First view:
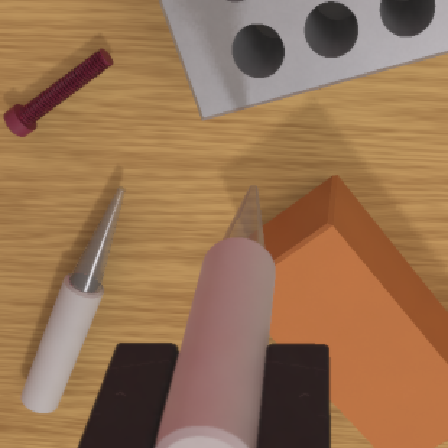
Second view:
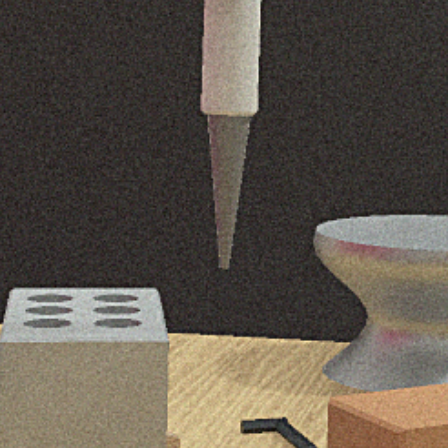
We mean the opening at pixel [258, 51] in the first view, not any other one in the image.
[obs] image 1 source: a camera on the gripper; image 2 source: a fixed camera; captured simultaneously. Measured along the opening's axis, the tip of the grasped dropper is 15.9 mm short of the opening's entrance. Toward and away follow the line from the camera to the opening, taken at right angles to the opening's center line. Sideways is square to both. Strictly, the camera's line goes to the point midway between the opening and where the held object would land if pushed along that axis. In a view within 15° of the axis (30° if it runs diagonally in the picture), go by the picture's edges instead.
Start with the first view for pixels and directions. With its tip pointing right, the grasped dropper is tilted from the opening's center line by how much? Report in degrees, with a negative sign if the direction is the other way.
-3
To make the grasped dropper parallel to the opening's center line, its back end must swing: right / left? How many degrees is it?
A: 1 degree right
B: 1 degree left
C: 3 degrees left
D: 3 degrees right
C
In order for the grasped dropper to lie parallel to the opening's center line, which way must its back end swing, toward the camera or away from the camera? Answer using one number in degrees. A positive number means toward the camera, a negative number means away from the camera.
-1
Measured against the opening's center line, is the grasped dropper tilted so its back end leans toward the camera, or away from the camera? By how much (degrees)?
toward, 1 degree
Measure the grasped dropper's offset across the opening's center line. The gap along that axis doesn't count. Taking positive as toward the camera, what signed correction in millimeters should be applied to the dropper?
+25.7 mm
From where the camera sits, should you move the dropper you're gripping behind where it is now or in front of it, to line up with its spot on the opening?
In front
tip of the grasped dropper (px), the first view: [253, 189]
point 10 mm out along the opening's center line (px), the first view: [253, 62]
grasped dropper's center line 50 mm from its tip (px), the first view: [234, 294]
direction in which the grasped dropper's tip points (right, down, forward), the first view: [0.02, -0.54, 0.84]
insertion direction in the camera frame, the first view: [0.07, -0.55, 0.83]
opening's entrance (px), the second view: [117, 323]
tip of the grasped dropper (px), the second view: [224, 267]
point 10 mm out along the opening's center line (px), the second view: [118, 285]
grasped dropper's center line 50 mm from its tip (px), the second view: [230, 74]
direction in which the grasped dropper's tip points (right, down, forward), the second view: [-0.04, 1.00, 0.05]
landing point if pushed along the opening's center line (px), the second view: [222, 328]
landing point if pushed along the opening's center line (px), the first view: [260, 164]
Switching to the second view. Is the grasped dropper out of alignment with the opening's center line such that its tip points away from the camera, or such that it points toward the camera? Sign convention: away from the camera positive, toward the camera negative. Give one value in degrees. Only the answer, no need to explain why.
-3
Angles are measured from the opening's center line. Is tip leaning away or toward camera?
toward
